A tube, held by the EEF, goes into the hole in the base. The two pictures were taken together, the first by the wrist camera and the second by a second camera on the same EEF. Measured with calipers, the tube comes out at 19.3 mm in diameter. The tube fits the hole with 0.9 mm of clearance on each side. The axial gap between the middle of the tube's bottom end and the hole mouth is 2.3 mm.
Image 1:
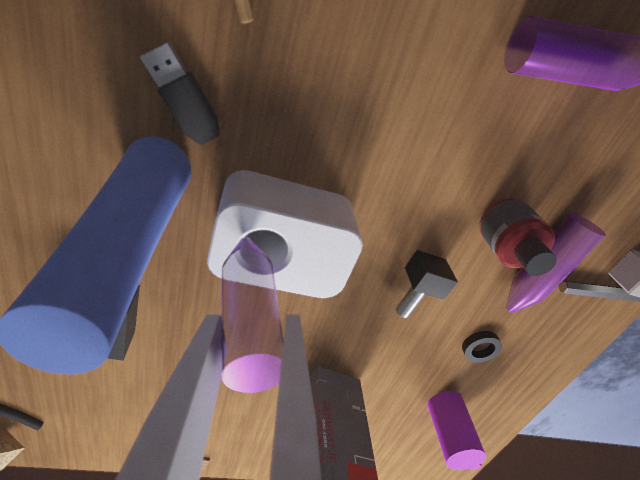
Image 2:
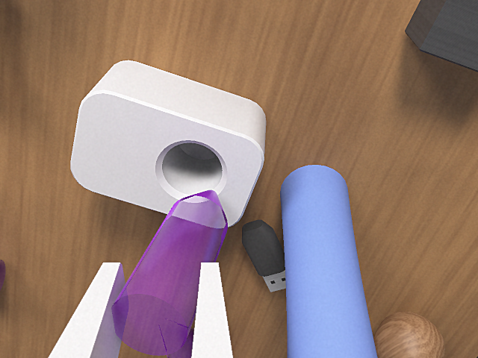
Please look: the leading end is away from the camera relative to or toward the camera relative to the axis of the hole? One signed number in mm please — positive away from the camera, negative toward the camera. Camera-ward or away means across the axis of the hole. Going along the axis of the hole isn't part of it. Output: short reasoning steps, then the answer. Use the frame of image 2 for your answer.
Image 2: leading end at (210, 195), hole at (191, 172)
Image 1: leading end at (245, 241), hole at (263, 252)
Let g be the gap along the axis, d the offset away from image 2's camera, and s the offset to the right in image 2
s ≈ 8.6 mm
In image 2 it looks 5.8 mm out along the axis: 0.53 g + 0.85 d - 0.04 s = 5.8
In image 1 it looks -4.0 mm out along the axis: 0.6 g - 0.8 d - 0.1 s = -4.0
Solving: g = 2.4 mm, d = 5.7 mm
=> +5.7
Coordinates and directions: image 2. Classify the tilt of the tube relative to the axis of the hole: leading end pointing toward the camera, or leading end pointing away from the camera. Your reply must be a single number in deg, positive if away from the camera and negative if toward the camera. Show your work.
If it were straight, the tube would be seen about 34° from end-on
It's seen about 33° from end-on
Its back end leans 34 - 33 = 1° toward the camera, so its leading end points away from the camera
=> +1
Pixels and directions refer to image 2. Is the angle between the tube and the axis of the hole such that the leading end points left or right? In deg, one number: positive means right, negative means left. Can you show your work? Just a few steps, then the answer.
Leading end at (210, 195)
50 mm back along its center line: (166, 288)
If it were straight, that would be at (188, 300)
The difference has a component of 24.6 px left
At about 3.83 px/mm, that's 24.6 / 3.83 = 6.4 mm
Its back end leans asin(6.4 / 50) = 7° that way, so its leading end points right
=> +7
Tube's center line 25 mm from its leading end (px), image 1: (248, 283)
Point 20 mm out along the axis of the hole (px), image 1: (261, 282)
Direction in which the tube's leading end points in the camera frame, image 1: [-0.18, -0.63, 0.75]
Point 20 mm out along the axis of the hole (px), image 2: (181, 205)
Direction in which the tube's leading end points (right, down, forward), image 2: [0.18, -0.46, 0.87]
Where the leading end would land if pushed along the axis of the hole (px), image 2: (211, 192)
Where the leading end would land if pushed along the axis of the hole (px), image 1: (245, 238)
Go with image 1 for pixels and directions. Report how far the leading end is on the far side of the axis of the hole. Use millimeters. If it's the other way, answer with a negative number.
-6.4
